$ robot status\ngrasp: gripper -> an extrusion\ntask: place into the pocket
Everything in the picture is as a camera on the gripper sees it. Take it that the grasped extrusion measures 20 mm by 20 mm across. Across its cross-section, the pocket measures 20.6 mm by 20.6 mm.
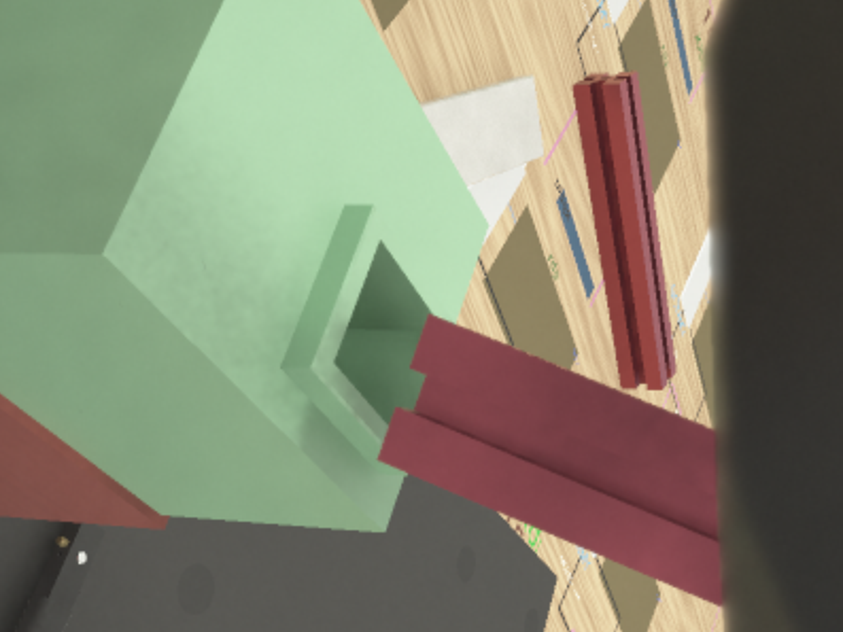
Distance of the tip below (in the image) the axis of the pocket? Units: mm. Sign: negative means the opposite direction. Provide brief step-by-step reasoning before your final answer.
Tip at (433, 394), pocket at (393, 345)
Gap along the axis ≈ 10.1 mm
Pushed straight in, it lands at (369, 391)
Its miss has a component of 46.8 px down in the image
Scale that way ≈ 7.26 px/mm
Offset = 46.8 / 7.26 = 6.4 mm
Answer: 6.4

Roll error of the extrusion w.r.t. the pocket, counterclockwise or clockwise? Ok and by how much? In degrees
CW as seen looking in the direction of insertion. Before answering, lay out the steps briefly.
Across its tip, its midline runs from (408, 462) to (458, 324)
Matched to the pocket, that would run from (397, 453) to (468, 337)
So it's rolled about 28° counterclockwise
Answer: 28° counterclockwise

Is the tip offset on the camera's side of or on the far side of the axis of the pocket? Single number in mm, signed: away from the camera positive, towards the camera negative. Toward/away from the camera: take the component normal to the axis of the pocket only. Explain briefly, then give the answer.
Tip at (433, 394), pocket at (393, 345)
Gap along the axis ≈ 10.1 mm
Pushed straight in, it lands at (369, 391)
Its miss has a component of 25.4 px towards the camera
Scale that way ≈ 4.02 px/mm
Offset = 25.4 / 4.02 = 6.3 mm
Answer: -6.3

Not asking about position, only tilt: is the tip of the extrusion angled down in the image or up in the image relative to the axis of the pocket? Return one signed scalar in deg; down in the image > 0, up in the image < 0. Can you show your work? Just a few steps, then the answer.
Tip at (433, 394)
30 mm back along its center line: (632, 477)
If it were straight, that would be at (638, 402)
The difference has a component of 76.3 px down in the image
At about 7.67 px/mm, that's 76.3 / 7.67 = 9.9 mm
Its rear end leans asin(9.9 / 30) = 19° that way, so its tip points up in the image
Answer: -19

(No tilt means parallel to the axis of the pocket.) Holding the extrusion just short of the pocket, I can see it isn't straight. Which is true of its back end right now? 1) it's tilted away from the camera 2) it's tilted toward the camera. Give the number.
1

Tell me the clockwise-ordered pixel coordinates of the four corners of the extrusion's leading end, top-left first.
(428, 313), (484, 334), (437, 465), (376, 460)

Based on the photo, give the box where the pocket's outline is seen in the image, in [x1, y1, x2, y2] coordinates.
[333, 238, 445, 446]

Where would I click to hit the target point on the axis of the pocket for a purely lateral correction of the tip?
(456, 347)

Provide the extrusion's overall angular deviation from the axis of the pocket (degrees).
20
